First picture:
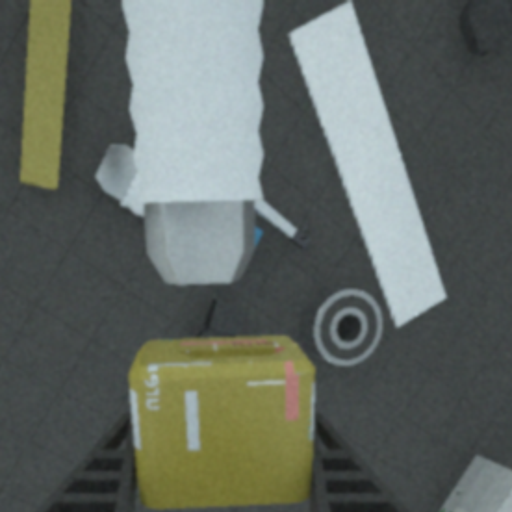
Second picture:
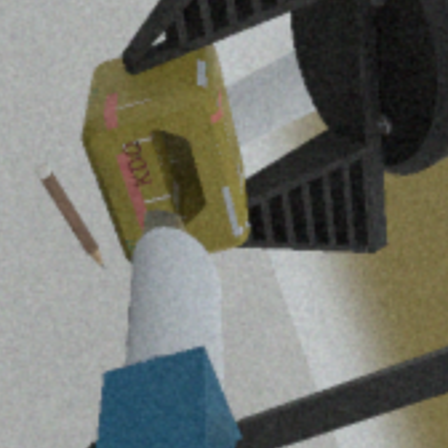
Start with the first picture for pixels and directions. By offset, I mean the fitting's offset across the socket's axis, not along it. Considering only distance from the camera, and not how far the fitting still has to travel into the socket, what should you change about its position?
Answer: Move it closer to the camera
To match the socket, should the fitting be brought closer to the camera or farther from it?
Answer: Closer
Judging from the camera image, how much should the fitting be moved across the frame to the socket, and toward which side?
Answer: 6.4 mm toward the right
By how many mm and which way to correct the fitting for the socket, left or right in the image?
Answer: 6.4 mm right
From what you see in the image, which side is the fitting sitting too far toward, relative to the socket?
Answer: The left
